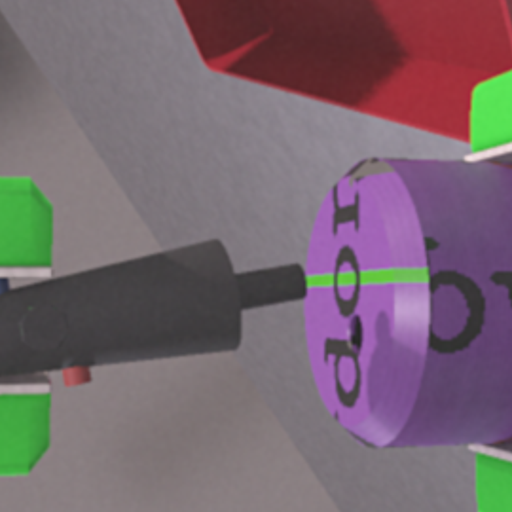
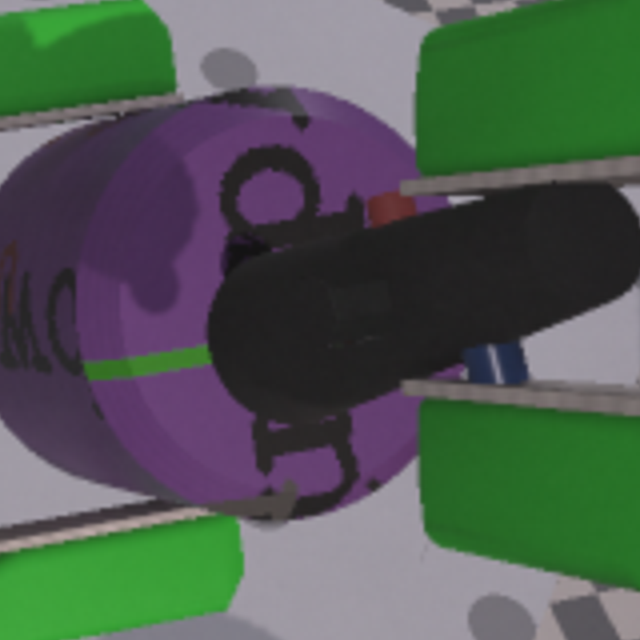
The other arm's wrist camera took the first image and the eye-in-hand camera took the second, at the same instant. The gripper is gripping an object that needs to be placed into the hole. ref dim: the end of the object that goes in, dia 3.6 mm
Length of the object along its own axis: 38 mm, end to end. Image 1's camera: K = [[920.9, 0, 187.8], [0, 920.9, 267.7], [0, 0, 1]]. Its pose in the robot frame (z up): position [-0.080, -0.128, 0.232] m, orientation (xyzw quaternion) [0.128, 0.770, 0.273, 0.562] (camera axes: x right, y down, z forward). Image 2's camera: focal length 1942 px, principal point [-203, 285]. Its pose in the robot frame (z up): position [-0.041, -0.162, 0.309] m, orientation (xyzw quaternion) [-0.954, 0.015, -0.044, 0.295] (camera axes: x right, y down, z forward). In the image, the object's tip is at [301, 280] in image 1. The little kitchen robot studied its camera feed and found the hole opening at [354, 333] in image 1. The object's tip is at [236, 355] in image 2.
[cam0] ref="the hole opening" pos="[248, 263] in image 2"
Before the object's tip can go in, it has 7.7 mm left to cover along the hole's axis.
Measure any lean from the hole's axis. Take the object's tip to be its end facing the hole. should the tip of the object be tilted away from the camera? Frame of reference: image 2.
no
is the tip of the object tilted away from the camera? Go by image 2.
yes
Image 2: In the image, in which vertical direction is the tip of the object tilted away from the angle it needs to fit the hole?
Down
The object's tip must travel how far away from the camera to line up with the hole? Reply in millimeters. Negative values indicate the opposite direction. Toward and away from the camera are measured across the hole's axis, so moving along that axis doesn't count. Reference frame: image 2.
+4.7
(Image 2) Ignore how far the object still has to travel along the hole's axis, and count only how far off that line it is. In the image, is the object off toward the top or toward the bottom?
Bottom
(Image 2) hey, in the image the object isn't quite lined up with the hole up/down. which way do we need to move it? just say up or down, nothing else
up
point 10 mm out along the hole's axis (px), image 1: [261, 334]
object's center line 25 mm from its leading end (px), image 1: [42, 327]
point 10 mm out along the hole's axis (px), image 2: [320, 261]
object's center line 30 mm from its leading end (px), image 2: [488, 272]
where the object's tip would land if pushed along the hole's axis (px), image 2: [185, 351]
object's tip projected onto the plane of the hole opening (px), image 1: [375, 281]
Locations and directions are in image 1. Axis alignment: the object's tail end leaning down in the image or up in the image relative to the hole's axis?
down
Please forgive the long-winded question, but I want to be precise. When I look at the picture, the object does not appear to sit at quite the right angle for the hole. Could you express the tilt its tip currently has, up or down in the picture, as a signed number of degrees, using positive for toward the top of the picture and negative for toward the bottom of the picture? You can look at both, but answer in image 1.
+10°
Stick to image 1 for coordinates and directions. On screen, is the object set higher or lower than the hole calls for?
higher
